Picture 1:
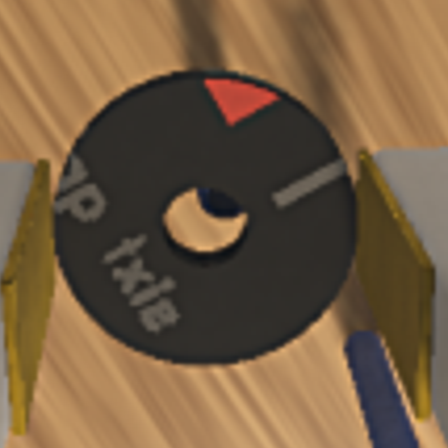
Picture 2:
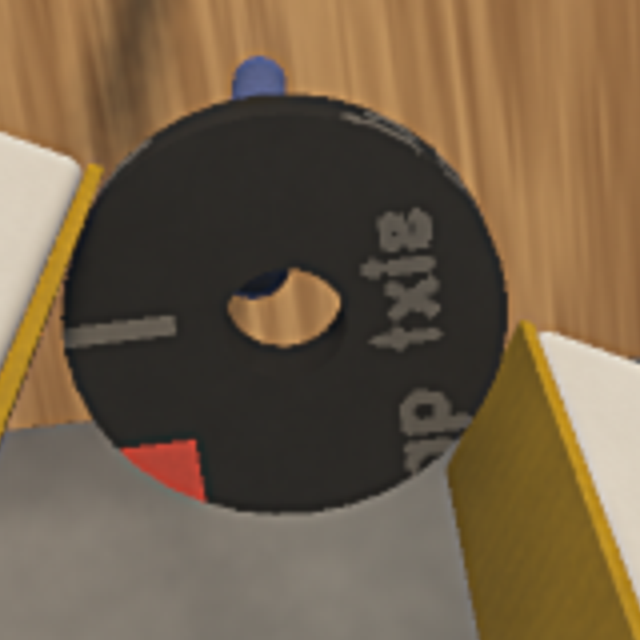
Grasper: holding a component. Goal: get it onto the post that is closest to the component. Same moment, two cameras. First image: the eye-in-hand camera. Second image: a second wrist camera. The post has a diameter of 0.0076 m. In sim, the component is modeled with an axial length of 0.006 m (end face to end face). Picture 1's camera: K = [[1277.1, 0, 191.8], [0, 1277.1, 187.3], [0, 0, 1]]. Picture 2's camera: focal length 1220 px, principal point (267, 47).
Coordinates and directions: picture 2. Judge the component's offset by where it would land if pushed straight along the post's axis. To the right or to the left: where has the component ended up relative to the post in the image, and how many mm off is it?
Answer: To the right, 3.0 mm

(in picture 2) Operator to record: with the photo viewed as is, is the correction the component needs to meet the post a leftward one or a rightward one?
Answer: Leftward

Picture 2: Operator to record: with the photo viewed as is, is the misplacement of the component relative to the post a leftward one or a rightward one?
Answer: Rightward
